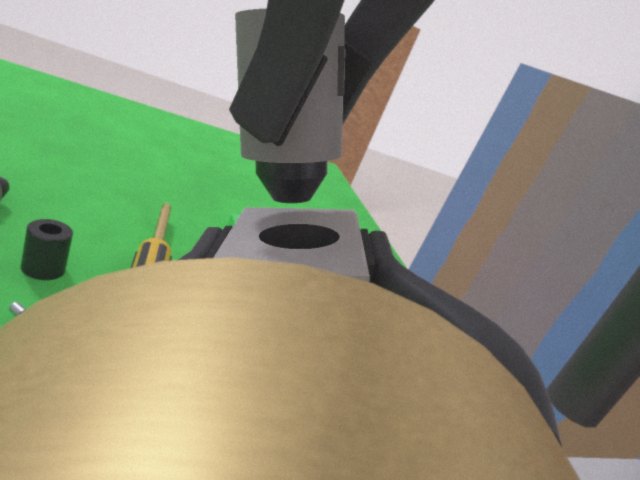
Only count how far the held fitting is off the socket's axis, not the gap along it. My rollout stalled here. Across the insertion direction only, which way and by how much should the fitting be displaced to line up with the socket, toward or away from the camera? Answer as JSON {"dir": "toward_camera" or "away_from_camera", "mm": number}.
{"dir": "toward_camera", "mm": 19}
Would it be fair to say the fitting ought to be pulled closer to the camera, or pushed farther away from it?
pulled
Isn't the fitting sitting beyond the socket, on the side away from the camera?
Yes
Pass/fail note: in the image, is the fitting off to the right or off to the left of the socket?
Off to the left
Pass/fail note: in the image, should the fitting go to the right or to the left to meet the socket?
To the right
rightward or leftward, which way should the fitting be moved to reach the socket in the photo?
rightward
